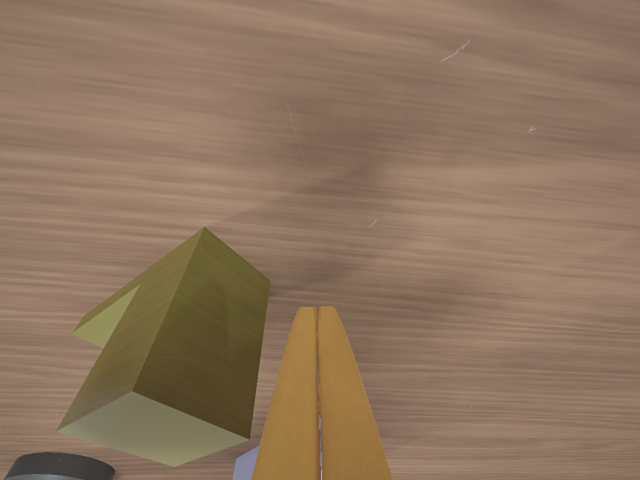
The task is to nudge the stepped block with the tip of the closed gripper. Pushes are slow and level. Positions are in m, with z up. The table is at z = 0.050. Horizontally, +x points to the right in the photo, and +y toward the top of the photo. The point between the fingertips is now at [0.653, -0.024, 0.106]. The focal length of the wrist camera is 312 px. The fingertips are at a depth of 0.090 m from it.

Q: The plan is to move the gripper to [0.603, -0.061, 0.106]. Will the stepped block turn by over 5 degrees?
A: No

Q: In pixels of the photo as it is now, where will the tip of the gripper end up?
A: [178, 382]

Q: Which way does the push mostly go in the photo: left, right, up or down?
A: left

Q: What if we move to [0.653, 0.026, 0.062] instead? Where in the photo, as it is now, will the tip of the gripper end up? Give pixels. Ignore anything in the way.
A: [312, 87]

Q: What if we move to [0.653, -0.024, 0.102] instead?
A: [316, 303]
